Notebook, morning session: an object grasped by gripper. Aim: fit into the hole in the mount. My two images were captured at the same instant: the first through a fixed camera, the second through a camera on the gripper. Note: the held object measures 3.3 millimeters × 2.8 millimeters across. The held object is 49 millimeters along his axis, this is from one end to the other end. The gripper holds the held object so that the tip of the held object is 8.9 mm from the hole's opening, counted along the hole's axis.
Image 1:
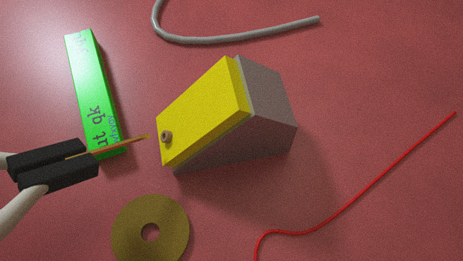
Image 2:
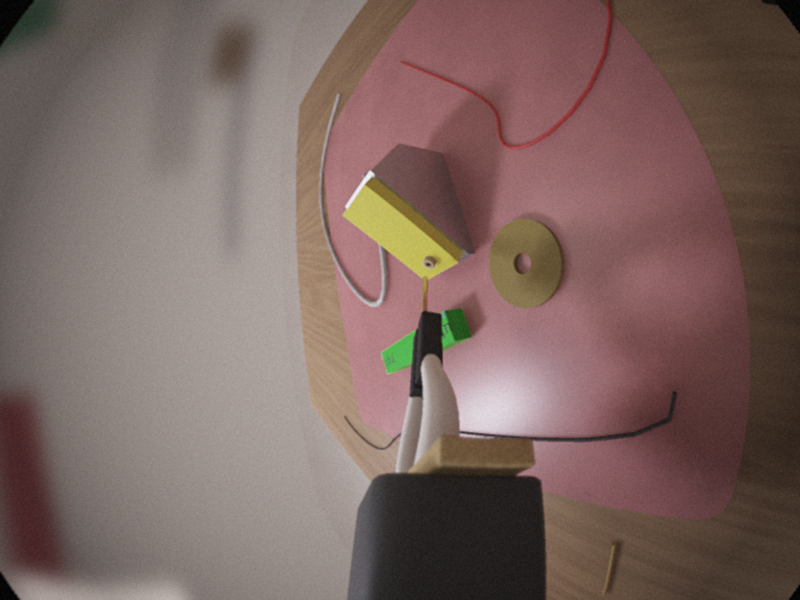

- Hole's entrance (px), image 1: (163, 136)
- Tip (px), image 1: (148, 135)
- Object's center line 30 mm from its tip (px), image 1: (100, 150)
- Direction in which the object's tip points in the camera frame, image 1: [0.68, -0.25, 0.69]
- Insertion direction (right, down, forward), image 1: [0.72, 0.17, 0.67]
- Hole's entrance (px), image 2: (428, 264)
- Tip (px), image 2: (425, 277)
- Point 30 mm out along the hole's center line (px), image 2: (407, 303)
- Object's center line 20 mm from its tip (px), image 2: (424, 302)
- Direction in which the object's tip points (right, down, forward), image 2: [0.07, -0.72, 0.69]
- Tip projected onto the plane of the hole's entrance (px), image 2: (430, 266)
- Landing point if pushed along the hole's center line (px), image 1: (161, 137)
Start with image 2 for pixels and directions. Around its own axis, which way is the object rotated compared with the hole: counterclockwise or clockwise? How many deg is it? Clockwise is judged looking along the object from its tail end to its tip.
Can't tell exactly from this view: somewhere between 14.0 degrees clockwise and 44.0 degrees counterclockwise. A closer look or another angle would help.
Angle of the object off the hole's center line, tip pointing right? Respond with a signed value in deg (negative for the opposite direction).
-16.1
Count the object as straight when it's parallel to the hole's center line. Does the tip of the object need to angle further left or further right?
Further right
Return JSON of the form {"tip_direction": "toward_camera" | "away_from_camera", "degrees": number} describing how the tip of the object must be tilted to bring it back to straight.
{"tip_direction": "toward_camera", "degrees": 18.3}
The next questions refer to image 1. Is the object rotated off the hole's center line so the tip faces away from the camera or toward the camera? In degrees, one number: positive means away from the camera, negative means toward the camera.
+4.4
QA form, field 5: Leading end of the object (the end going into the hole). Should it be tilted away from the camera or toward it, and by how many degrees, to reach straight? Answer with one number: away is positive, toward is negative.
-4.4°
